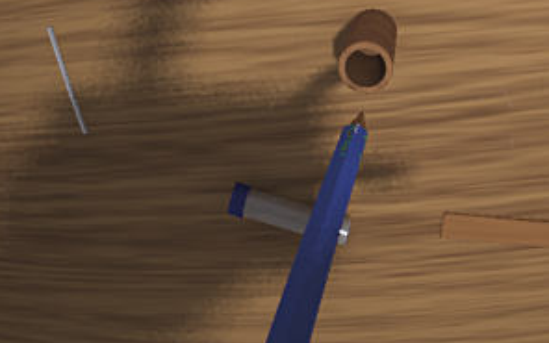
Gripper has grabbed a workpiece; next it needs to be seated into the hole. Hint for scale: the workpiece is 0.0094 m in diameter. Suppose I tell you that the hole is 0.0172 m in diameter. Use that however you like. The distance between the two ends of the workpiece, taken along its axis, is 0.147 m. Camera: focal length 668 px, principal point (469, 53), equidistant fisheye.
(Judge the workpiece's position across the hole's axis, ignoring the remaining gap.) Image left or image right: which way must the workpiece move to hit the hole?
Image left

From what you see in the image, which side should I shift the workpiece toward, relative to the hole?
The left

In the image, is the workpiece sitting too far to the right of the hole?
Yes

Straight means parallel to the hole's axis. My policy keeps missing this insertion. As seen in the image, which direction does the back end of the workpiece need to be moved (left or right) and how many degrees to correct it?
Right, 3.6 degrees
